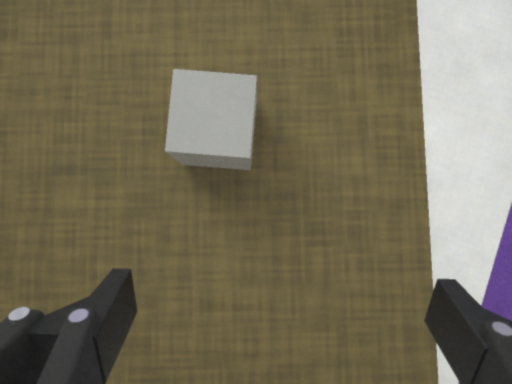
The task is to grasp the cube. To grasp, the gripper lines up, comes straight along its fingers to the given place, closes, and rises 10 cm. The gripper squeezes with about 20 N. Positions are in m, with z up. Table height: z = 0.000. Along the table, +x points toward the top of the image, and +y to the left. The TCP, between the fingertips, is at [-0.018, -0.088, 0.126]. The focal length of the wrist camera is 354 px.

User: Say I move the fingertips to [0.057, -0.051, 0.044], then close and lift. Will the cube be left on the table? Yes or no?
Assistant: No

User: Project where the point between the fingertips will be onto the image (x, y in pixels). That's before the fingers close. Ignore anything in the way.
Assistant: [206, 134]
